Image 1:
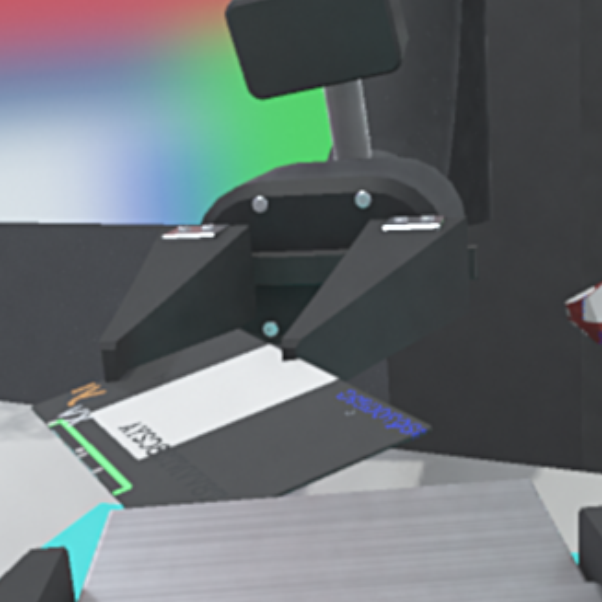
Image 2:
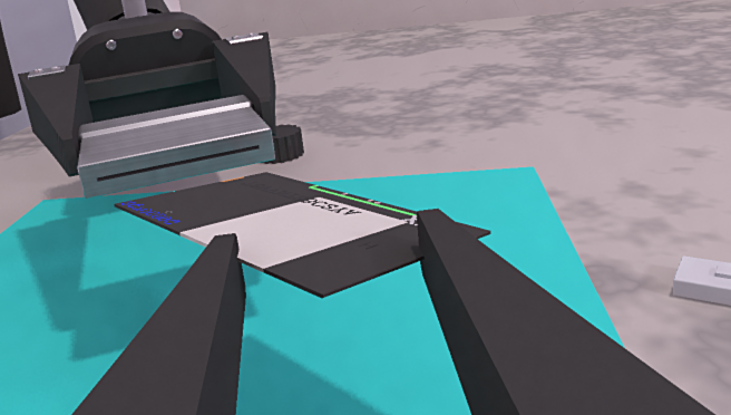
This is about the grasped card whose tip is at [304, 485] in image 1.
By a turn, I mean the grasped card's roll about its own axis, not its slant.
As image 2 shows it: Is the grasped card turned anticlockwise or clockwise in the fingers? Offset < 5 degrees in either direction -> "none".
Clockwise
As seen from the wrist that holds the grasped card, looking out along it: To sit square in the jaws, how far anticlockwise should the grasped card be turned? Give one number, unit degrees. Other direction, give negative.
8
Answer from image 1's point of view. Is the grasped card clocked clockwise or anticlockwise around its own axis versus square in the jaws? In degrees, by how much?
8 degrees anticlockwise
